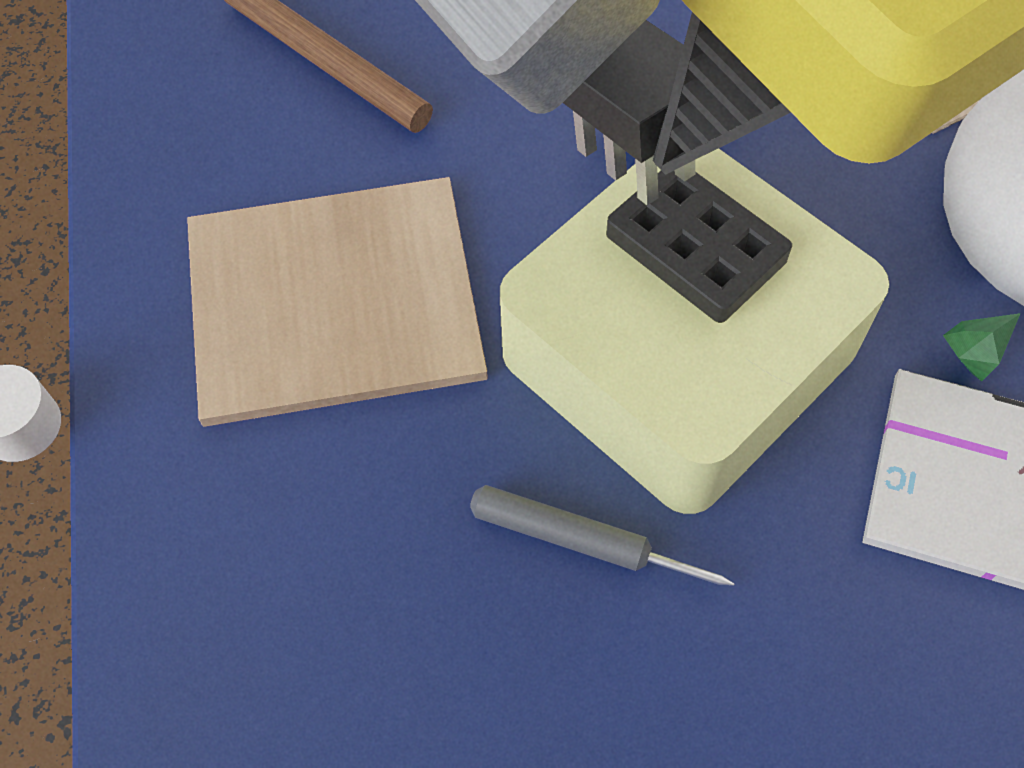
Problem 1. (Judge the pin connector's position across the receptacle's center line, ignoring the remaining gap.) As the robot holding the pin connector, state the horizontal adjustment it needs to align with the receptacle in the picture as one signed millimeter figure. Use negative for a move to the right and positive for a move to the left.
-18.8 mm
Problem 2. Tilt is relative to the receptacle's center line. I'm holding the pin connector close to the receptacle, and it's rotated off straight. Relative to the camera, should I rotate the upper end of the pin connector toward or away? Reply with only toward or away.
toward
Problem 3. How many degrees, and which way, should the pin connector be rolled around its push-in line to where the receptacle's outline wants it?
8° counterclockwise.
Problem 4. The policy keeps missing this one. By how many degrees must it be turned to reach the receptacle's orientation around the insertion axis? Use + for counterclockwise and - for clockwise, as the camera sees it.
8°
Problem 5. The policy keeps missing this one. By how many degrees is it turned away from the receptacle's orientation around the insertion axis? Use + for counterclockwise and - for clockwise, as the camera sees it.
-8°
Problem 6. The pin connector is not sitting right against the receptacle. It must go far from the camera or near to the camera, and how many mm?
Near to the camera, by 11.3 mm.
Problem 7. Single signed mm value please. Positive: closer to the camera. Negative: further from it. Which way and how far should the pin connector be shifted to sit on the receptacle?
11.3
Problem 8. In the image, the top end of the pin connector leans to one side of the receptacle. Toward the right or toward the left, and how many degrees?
Toward the left, 8°
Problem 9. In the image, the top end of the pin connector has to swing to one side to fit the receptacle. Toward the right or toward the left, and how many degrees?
Toward the right, 8°
